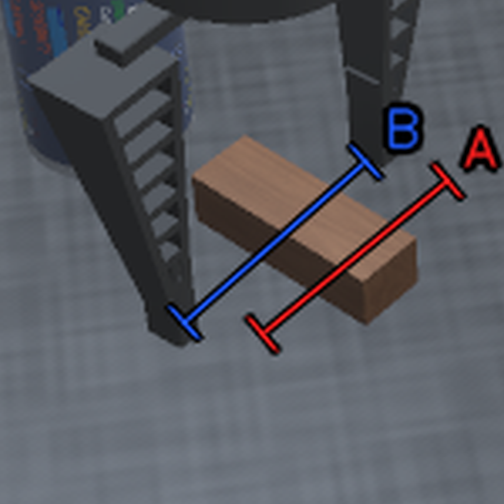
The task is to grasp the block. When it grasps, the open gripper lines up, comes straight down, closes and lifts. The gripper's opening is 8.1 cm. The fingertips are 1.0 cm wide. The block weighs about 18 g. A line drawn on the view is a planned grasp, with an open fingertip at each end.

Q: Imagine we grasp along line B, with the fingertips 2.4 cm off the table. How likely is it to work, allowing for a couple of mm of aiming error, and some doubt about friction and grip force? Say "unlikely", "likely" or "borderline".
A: unlikely
